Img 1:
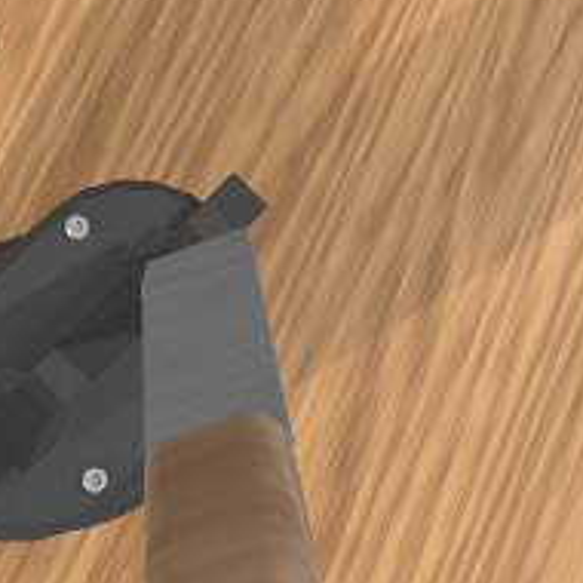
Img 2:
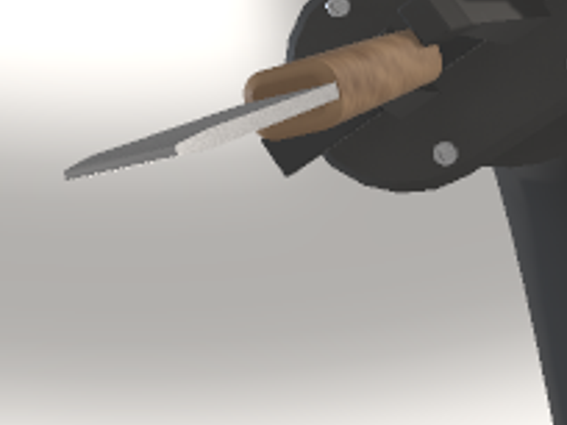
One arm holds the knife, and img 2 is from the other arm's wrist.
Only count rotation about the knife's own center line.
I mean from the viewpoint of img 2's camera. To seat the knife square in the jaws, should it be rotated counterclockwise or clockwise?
Counterclockwise
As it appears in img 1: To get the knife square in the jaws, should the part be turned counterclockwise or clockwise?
Clockwise
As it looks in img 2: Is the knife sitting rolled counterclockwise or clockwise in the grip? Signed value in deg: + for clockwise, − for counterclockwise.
21.3
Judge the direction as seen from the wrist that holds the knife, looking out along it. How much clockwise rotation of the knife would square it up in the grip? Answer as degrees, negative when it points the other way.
21.3
